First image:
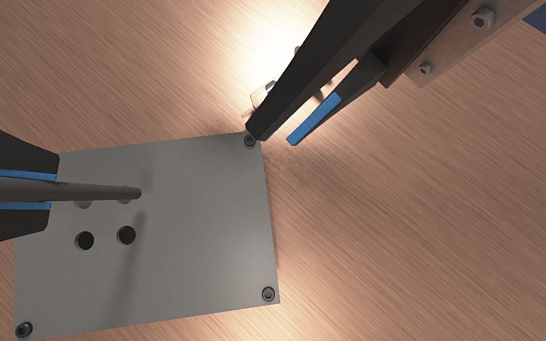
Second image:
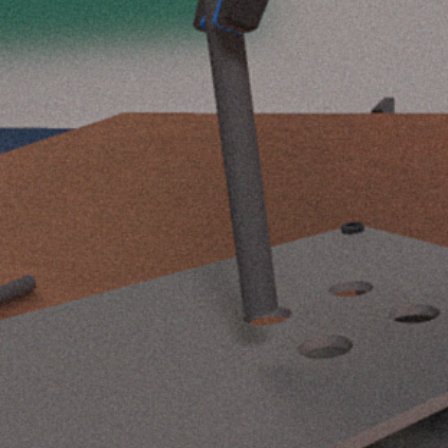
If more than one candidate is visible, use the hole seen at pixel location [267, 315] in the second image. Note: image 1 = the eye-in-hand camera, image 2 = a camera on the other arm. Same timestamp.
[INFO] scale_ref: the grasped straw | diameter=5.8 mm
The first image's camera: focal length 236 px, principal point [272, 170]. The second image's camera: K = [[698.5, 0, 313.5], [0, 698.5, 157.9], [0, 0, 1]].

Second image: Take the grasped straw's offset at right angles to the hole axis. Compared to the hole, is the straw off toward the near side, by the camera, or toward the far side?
Toward the near side, 22.6 mm.
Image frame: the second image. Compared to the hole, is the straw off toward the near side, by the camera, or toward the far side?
Toward the near side, 22.6 mm.
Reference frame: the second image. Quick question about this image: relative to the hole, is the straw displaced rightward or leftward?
It's displaced leftward.
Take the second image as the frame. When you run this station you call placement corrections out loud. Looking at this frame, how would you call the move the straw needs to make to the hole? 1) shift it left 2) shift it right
2
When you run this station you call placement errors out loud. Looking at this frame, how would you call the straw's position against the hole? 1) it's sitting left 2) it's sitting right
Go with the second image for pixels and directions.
1
